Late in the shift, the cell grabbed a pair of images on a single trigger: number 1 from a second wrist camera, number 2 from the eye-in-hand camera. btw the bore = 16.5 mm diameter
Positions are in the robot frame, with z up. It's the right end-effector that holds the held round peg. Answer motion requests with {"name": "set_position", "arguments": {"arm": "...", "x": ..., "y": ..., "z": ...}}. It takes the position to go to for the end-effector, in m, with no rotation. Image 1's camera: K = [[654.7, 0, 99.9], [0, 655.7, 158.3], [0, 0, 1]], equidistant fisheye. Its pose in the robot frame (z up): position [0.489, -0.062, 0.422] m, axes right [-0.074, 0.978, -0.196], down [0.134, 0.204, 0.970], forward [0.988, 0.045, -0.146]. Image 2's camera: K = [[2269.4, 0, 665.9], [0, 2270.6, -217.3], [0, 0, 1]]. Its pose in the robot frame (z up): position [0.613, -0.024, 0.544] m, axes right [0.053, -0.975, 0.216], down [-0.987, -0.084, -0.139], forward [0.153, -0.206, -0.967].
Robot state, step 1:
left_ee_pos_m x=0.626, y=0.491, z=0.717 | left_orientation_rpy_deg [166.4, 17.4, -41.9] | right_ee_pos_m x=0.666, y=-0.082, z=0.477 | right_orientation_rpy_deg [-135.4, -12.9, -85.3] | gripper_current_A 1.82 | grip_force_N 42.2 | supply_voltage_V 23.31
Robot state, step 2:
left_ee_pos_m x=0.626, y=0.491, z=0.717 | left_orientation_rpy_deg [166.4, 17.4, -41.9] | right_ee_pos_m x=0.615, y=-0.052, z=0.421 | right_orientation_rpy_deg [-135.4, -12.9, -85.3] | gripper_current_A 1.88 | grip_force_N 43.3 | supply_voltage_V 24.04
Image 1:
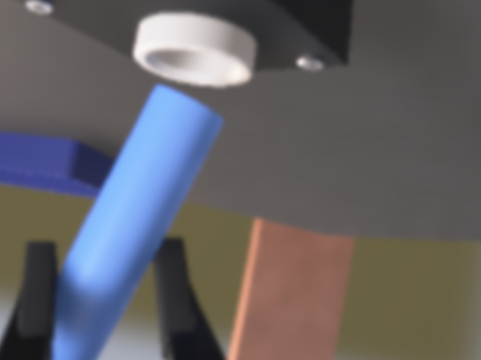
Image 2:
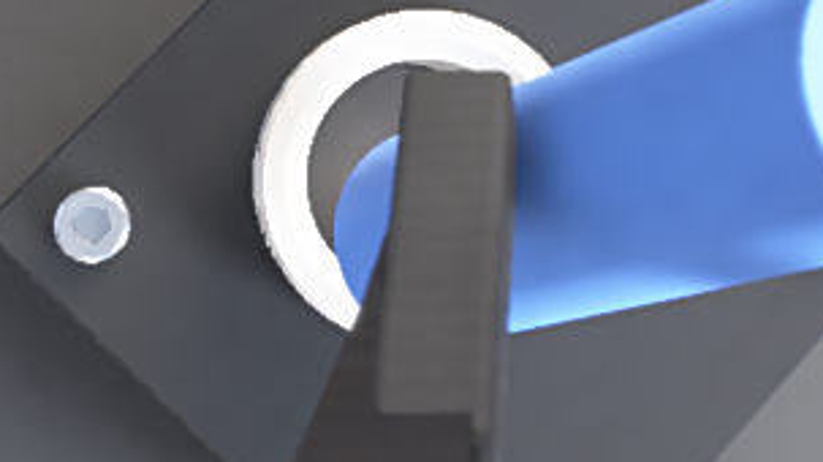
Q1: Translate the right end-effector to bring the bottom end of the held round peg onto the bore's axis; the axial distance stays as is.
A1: {"name": "set_position", "arguments": {"arm": "right", "x": 0.619, "y": -0.052, "z": 0.421}}

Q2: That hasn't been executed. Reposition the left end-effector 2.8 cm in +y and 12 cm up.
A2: {"name": "set_position", "arguments": {"arm": "left", "x": 0.626, "y": 0.519, "z": 0.837}}

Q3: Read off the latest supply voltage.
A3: 24.04 V

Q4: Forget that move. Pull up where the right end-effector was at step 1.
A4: x=0.666, y=-0.082, z=0.477
